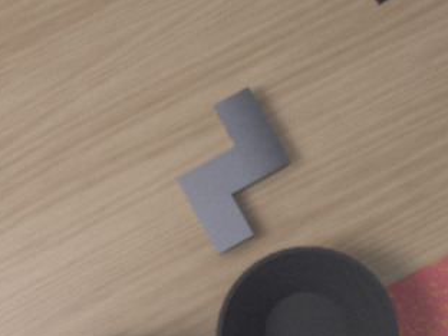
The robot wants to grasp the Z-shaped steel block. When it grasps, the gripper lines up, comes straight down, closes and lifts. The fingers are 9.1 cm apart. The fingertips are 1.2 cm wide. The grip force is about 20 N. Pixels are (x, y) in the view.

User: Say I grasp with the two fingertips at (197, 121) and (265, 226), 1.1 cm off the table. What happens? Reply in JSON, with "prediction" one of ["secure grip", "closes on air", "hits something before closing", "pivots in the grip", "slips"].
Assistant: {"prediction": "secure grip"}
